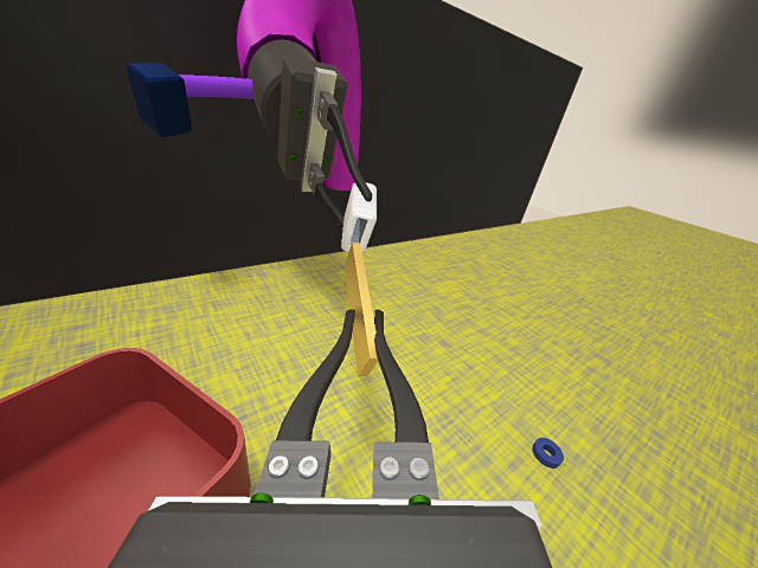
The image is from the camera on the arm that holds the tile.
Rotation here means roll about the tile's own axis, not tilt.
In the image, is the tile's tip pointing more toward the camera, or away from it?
Away
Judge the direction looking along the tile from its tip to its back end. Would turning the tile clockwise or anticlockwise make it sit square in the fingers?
Clockwise
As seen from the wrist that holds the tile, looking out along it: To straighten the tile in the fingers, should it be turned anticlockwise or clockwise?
Anticlockwise
